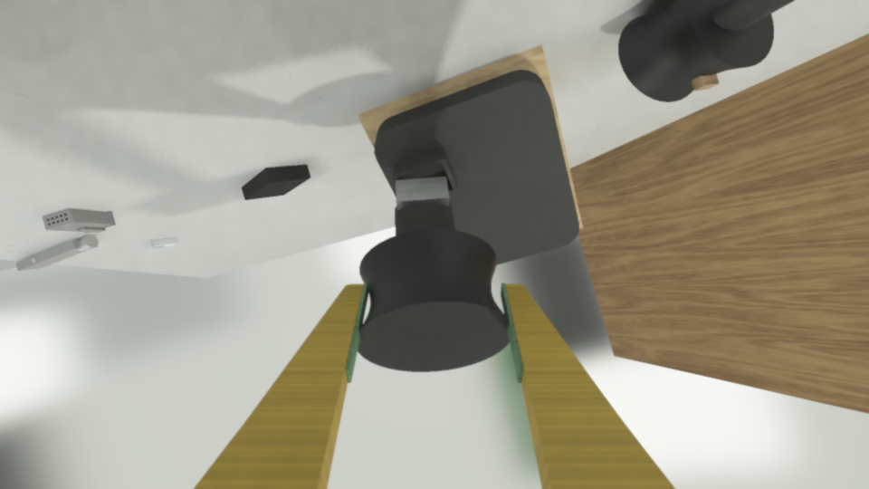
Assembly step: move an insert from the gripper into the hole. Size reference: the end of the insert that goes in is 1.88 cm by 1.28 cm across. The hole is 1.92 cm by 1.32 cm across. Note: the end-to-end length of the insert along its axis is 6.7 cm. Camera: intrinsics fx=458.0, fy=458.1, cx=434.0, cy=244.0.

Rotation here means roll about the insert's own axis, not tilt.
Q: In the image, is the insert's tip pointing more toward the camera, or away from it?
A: away
